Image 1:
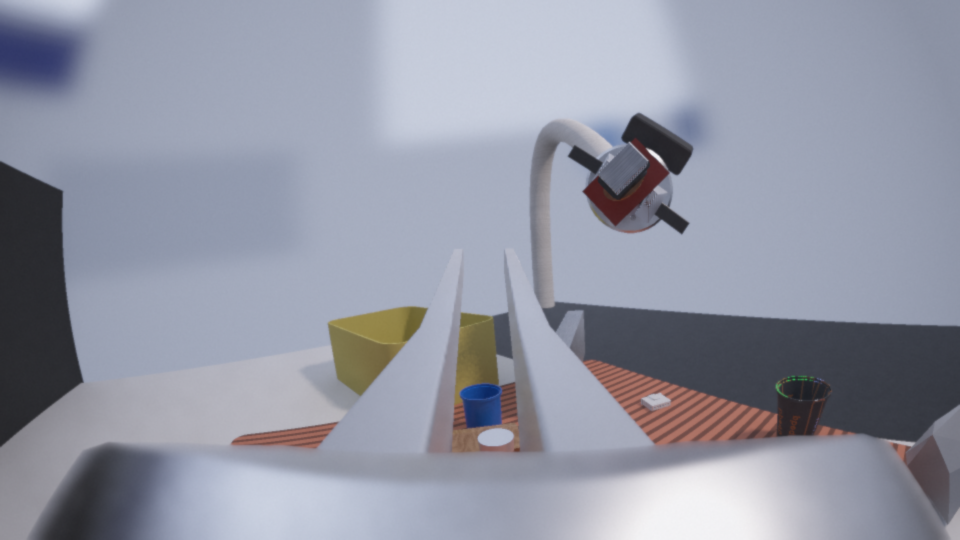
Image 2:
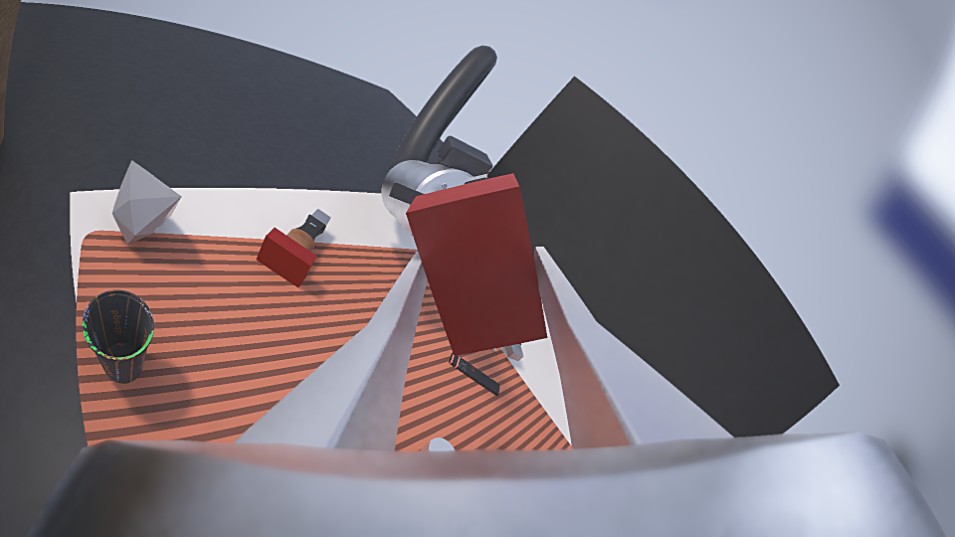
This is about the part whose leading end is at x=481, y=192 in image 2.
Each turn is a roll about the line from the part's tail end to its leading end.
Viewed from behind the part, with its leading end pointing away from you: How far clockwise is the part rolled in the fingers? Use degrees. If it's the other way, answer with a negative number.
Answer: -12.5
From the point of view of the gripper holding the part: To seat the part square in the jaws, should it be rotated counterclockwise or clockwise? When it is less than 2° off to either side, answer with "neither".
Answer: clockwise
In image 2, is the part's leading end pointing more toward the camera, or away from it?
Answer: away
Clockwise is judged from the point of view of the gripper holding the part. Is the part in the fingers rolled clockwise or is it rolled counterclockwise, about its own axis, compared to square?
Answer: counterclockwise
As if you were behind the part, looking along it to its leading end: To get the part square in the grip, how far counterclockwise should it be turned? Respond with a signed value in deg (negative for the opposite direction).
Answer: -12.5
